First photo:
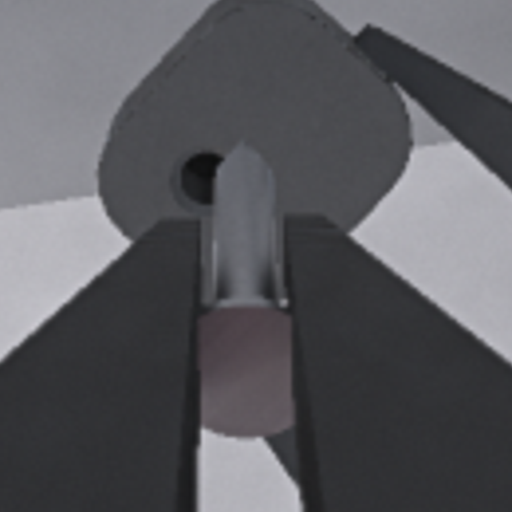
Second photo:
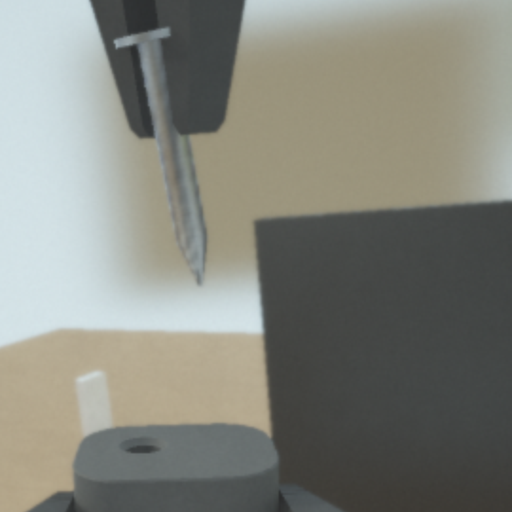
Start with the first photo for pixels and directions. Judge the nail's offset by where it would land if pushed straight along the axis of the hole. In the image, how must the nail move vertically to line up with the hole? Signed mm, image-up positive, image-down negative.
-9 mm

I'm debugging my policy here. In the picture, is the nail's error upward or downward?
Upward

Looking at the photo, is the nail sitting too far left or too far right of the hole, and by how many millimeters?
Too far right, 4 mm

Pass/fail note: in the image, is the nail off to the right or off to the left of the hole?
Off to the right

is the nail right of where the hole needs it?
yes

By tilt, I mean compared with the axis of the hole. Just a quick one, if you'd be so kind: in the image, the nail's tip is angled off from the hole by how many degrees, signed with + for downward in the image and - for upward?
-13°

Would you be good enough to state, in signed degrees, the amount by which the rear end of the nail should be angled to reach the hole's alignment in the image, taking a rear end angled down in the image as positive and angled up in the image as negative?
-13°

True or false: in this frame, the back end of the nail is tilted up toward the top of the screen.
False
